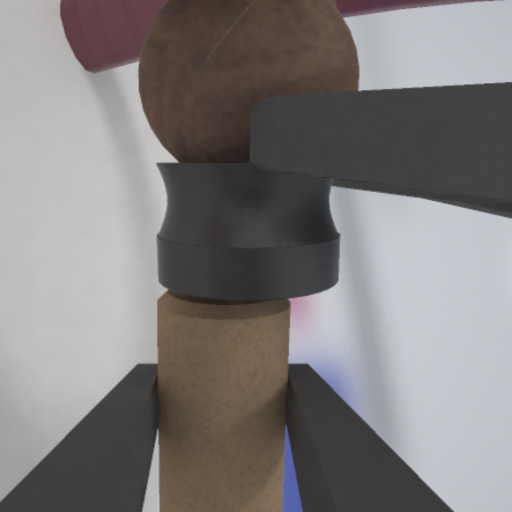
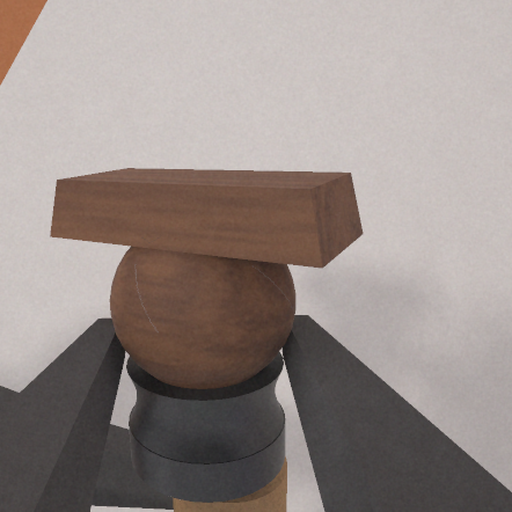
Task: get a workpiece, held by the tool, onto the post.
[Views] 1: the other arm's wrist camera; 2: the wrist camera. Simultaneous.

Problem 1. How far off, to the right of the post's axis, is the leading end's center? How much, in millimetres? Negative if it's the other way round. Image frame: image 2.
-4.6
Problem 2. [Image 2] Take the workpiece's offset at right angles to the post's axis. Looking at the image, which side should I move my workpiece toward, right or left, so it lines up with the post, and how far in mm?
Right, 4.6 mm
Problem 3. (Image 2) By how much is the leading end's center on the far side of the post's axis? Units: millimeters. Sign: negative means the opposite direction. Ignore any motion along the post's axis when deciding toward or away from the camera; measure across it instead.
-3.4
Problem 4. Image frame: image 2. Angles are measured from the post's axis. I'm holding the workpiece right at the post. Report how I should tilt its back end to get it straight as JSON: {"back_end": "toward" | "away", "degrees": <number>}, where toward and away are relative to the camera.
{"back_end": "toward", "degrees": 1.6}
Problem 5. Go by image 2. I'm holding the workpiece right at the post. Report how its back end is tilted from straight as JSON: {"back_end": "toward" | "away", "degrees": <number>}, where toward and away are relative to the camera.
{"back_end": "away", "degrees": 1.6}
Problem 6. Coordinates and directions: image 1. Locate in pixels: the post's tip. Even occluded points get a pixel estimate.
(224, 290)
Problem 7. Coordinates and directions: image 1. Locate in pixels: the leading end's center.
(248, 277)
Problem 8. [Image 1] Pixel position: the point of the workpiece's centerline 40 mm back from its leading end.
(248, 41)
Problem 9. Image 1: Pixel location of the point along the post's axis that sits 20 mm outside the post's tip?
(225, 184)
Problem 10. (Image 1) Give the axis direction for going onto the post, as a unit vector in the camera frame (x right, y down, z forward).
[-0.02, 0.98, 0.20]
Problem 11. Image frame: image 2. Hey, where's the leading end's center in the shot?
(207, 449)
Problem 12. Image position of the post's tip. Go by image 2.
(228, 452)
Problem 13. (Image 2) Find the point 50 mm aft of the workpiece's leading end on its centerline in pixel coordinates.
(199, 217)
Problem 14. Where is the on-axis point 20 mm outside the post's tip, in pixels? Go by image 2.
(227, 370)
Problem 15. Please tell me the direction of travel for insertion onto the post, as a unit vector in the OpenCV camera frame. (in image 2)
[0.03, 0.97, 0.24]
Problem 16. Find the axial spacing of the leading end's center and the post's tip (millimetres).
3.4 mm
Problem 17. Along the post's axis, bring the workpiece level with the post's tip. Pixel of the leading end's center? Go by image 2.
(208, 462)
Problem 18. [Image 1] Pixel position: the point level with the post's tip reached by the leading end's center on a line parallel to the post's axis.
(247, 295)
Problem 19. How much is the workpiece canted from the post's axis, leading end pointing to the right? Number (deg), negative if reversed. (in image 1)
+1.4
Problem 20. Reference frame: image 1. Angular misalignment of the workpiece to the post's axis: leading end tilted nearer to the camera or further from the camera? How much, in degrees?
Further, 1.0°
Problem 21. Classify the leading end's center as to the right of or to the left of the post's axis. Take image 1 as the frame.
Right
